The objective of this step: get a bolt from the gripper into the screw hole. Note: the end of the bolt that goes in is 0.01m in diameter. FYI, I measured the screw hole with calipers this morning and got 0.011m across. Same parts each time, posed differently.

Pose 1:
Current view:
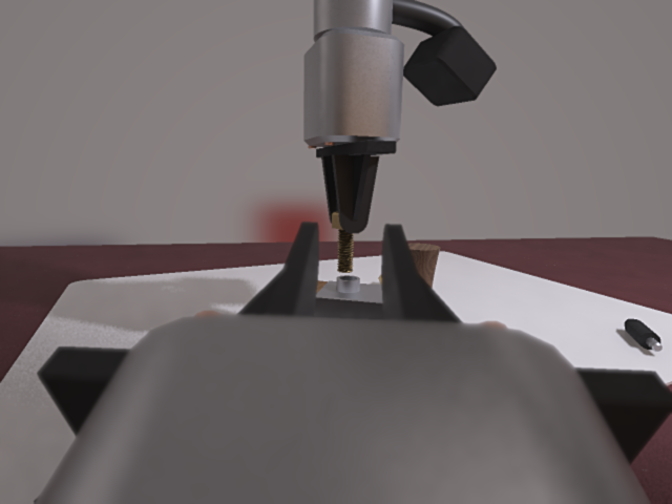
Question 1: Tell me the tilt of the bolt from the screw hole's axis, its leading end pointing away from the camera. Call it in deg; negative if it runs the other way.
0
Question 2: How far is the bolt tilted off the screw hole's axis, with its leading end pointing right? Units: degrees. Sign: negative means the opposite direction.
0
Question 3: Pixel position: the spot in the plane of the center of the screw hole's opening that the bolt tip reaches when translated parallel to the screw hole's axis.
(344, 277)

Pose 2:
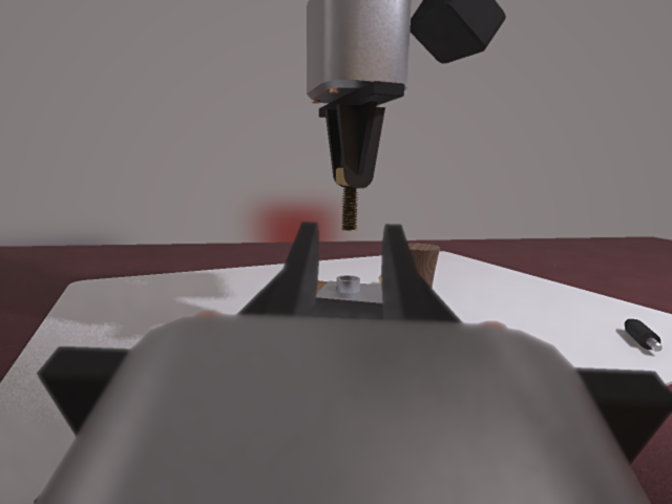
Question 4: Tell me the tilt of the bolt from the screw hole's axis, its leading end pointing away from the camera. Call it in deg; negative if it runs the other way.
0
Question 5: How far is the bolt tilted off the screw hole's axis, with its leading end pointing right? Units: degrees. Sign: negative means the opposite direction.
0
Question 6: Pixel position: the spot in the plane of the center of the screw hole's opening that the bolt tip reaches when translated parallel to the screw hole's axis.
(348, 278)

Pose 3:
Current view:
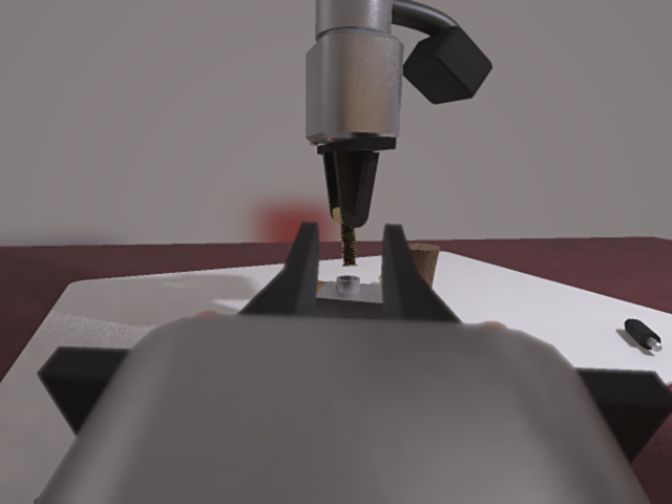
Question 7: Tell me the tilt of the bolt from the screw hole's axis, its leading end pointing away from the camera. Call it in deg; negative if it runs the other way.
-15
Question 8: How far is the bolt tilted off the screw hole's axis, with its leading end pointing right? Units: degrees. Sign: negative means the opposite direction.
+5
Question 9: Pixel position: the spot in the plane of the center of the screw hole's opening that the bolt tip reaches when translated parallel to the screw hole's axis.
(349, 277)

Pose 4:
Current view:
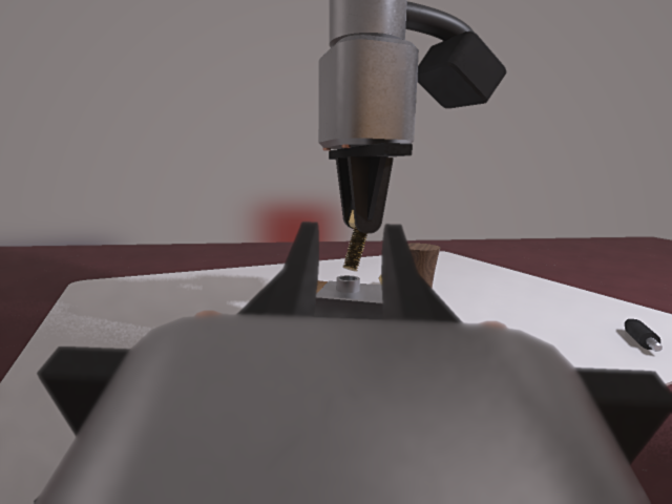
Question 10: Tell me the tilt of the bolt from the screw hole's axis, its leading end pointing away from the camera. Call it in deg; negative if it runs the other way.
-21
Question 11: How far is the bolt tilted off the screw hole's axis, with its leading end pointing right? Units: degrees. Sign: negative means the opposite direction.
-14
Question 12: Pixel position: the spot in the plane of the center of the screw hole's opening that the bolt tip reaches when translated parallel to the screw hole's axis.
(349, 278)

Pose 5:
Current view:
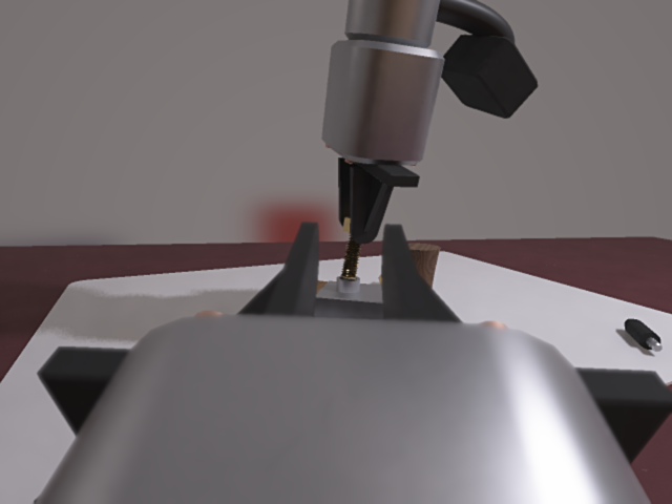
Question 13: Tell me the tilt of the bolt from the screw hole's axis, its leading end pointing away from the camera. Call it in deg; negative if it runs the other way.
-8
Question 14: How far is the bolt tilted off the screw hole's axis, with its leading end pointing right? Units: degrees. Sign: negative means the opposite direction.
-9
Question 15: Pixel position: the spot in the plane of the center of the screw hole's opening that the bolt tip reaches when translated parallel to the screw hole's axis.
(348, 279)

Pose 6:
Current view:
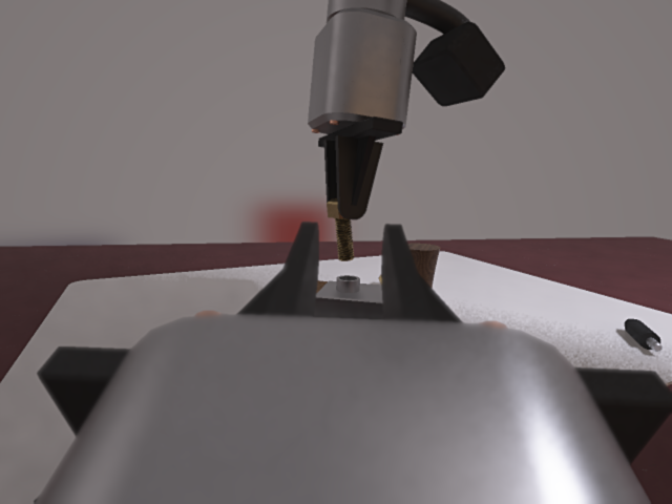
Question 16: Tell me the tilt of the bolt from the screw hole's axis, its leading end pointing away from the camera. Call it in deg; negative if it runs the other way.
+6
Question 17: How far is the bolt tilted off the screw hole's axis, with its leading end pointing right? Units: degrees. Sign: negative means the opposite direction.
+6
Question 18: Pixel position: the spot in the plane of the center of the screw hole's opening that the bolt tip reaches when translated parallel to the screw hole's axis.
(345, 278)

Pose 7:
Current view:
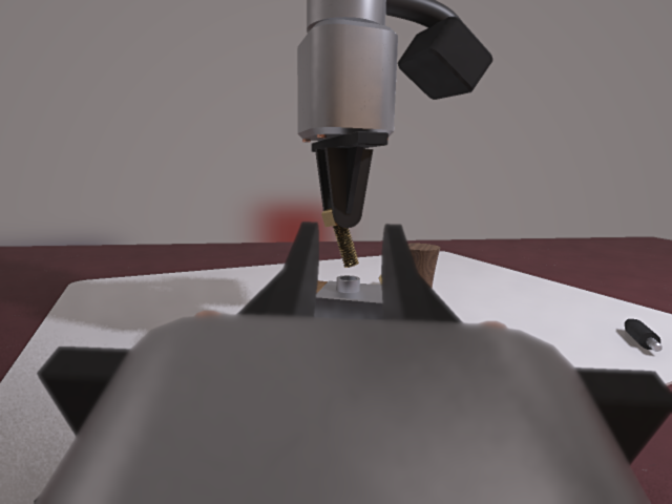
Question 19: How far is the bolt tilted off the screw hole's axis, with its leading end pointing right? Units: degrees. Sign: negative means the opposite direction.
+17
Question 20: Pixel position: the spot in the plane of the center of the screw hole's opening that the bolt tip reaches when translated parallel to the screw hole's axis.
(351, 278)

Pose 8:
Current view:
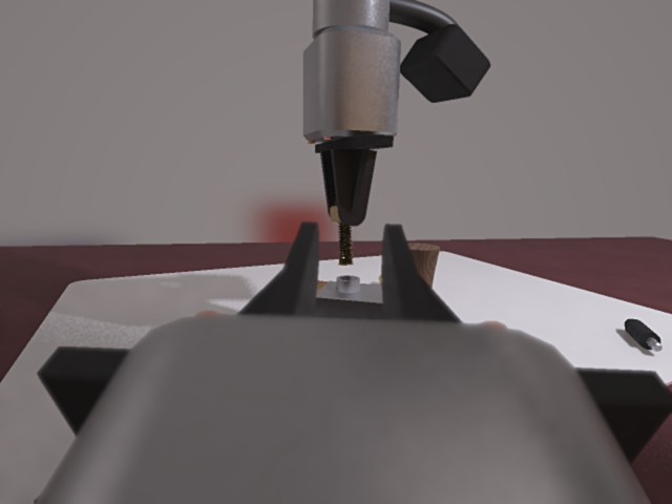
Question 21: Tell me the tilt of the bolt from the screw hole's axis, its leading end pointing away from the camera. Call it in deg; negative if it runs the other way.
-8
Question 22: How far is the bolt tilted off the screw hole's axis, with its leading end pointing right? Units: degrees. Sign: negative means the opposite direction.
+3
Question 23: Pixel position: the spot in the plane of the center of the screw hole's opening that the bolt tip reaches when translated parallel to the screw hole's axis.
(345, 276)
